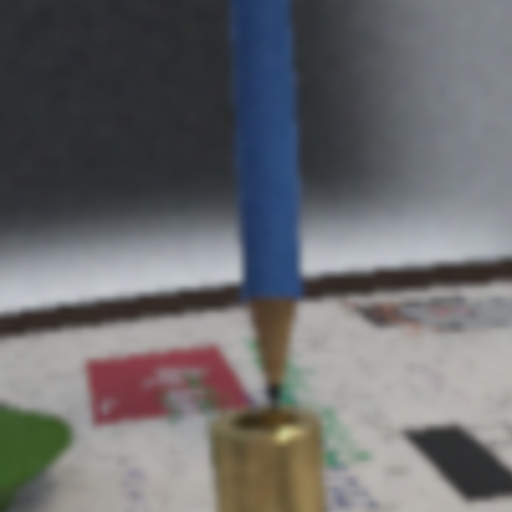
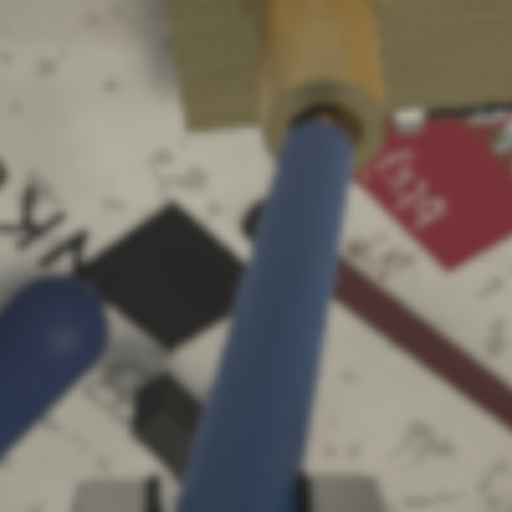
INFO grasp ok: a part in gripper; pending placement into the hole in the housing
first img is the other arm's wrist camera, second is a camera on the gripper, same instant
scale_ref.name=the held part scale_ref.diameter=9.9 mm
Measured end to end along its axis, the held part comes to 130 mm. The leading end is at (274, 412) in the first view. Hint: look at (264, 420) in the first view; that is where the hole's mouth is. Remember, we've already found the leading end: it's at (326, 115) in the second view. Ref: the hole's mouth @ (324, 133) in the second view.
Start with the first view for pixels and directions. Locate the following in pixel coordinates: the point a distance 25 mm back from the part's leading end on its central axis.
(270, 257)
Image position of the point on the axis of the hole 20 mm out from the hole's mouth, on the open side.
(252, 294)
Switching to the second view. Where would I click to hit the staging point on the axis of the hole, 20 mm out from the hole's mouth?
(332, 229)
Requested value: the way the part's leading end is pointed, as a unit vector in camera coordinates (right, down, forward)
[0.11, -0.57, 0.81]
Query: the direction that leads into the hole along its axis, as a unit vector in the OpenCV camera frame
[-0.02, -0.82, 0.57]
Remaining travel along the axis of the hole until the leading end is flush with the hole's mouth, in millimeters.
0.3 mm
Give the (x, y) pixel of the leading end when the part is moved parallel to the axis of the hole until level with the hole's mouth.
(326, 114)
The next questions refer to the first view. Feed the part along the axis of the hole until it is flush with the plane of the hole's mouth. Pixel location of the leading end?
(274, 414)
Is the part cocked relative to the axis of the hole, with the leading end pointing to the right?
No
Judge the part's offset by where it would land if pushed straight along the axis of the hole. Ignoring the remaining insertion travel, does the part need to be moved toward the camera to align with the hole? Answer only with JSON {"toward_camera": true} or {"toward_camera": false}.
{"toward_camera": true}
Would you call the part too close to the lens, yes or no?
No
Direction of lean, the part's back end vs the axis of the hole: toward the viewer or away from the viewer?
Away
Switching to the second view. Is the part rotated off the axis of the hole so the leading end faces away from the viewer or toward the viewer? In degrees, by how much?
21° away
